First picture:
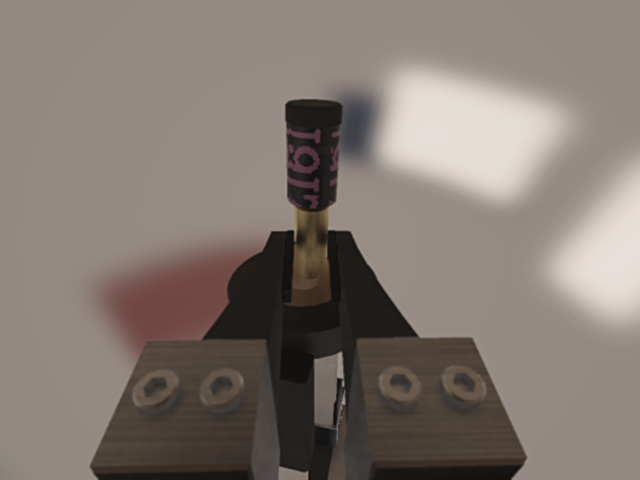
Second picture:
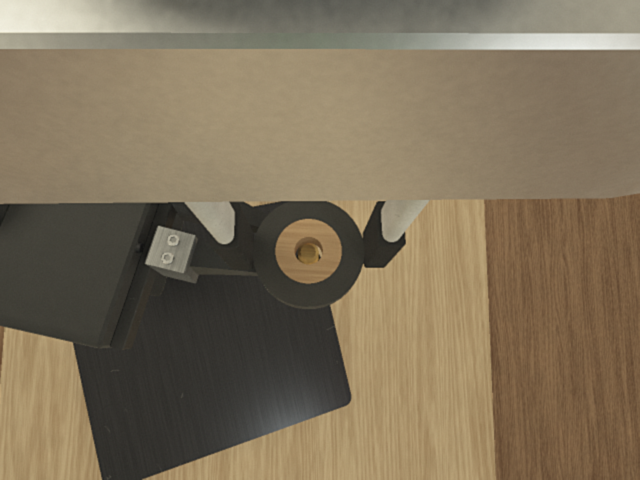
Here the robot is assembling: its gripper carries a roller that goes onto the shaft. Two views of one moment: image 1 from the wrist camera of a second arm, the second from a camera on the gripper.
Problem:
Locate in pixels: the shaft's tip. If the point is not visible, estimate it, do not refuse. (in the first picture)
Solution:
x=310, y=274

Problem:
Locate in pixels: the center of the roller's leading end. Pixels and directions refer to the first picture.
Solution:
x=303, y=278

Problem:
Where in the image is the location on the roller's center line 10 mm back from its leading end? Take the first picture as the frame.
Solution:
x=304, y=302

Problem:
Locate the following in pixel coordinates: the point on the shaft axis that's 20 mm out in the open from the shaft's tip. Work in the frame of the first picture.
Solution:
x=309, y=322

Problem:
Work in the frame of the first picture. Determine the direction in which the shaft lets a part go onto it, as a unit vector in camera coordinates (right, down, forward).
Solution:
[0.03, -0.87, -0.49]

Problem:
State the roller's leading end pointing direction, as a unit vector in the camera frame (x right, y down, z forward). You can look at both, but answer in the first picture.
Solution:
[0.00, -0.88, -0.48]

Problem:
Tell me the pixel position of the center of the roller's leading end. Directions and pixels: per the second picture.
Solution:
x=308, y=256

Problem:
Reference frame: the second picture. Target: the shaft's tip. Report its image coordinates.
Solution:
x=308, y=251

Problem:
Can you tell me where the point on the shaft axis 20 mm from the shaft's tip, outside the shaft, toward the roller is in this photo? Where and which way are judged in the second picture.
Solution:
x=307, y=242

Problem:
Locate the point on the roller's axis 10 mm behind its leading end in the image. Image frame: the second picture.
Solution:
x=308, y=250

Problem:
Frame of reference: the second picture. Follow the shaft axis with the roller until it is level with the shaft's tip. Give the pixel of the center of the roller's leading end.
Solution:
x=308, y=257

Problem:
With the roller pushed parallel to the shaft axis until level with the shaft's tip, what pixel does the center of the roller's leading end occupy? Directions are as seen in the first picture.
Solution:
x=303, y=272

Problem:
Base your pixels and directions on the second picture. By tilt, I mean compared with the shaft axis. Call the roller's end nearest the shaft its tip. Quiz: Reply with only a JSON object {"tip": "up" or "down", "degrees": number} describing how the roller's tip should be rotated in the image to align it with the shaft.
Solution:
{"tip": "up", "degrees": 2}

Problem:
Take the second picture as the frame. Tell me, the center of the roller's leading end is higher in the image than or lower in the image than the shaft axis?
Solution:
lower

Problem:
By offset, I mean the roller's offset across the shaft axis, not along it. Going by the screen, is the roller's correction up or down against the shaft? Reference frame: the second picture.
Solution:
The correction is up on the screen.

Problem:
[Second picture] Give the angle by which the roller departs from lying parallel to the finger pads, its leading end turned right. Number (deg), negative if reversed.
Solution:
0

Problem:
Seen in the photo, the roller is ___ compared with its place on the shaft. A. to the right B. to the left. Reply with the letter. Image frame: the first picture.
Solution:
B
